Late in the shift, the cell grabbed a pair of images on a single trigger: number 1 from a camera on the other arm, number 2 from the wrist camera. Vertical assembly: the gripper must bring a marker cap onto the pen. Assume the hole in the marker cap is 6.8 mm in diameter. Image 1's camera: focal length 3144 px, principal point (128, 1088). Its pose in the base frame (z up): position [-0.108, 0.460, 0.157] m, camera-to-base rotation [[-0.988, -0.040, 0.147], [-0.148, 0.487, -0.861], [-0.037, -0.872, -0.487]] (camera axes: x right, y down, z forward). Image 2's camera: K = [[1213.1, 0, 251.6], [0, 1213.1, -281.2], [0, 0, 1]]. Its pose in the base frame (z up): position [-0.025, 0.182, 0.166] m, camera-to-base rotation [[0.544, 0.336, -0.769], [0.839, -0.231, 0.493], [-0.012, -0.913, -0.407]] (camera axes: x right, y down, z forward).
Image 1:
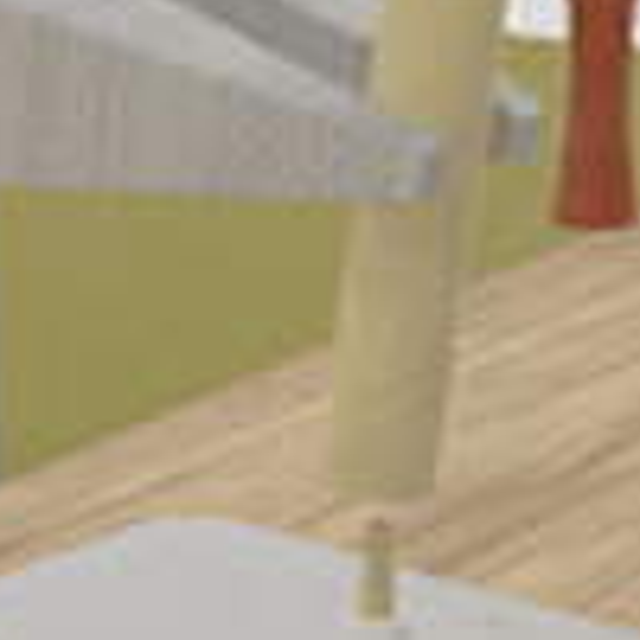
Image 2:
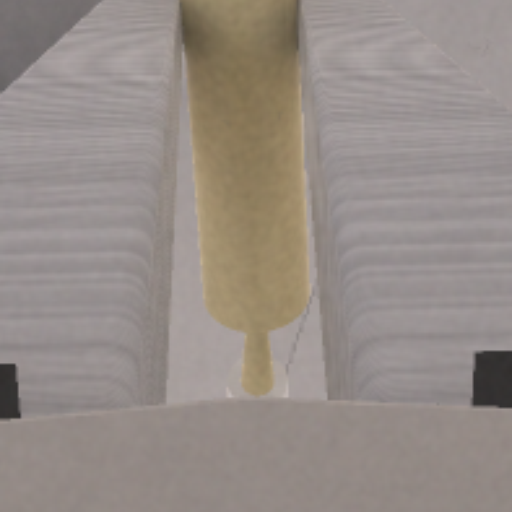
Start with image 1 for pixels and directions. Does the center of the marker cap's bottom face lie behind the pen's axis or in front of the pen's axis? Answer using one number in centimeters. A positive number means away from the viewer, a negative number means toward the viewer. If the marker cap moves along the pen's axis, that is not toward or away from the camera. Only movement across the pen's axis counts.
0.00

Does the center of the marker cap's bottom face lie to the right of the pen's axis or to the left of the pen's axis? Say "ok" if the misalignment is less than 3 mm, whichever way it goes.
ok

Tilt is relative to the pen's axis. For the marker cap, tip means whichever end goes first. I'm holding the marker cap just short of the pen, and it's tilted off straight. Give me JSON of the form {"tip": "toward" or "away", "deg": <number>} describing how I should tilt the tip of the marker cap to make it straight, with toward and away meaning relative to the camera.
{"tip": "toward", "deg": 2.8}

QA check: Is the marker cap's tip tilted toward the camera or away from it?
The tip is tilted 2.8° away from the camera.

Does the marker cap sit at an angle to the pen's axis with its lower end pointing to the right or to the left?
Left

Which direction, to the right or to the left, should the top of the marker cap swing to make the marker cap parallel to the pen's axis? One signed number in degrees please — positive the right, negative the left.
-7.4

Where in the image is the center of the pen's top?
(377, 522)

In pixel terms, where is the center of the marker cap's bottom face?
(377, 485)

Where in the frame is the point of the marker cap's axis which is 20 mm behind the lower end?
(411, 233)

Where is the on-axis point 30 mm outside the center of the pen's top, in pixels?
(377, 134)

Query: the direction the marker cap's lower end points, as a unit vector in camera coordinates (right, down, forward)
[-0.09, 0.84, 0.54]

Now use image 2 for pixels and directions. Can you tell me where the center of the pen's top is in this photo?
(256, 320)

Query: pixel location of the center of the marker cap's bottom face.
(256, 294)

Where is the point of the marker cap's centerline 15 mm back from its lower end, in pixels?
(247, 145)

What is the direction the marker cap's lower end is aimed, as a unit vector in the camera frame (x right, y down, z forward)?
[0.05, 0.96, 0.28]

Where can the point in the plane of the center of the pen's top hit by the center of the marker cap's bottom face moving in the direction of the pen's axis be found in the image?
(257, 320)

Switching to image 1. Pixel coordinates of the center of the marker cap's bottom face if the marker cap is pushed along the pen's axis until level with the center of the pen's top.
(377, 523)

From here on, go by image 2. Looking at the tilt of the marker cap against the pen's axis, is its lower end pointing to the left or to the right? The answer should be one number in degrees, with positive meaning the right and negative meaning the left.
2.2

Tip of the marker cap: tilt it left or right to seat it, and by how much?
Left by 2.2°
